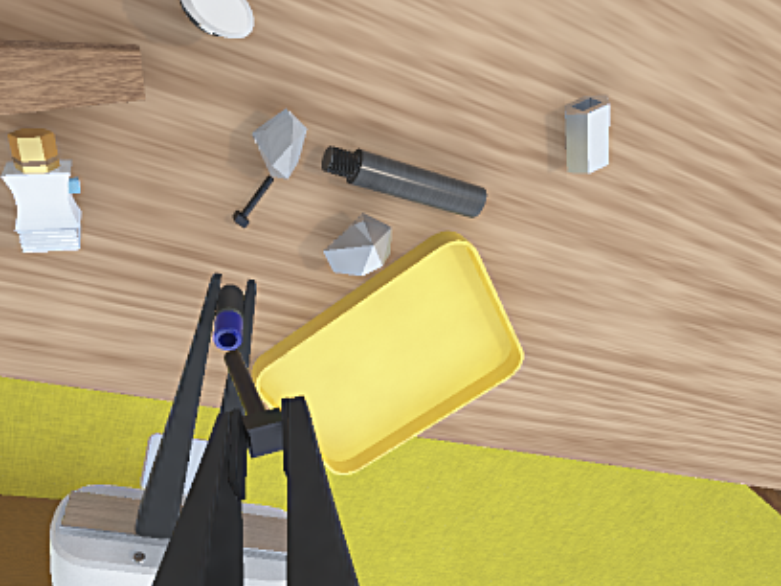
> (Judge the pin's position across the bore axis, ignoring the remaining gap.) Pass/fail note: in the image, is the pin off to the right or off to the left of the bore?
Off to the right
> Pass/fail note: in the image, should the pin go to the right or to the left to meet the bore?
To the left
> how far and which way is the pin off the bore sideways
1.5 mm right
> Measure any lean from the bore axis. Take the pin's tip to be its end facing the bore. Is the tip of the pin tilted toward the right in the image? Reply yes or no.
no
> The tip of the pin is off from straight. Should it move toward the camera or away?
toward
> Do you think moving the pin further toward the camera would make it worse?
No
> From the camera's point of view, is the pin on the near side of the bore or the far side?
The far side.
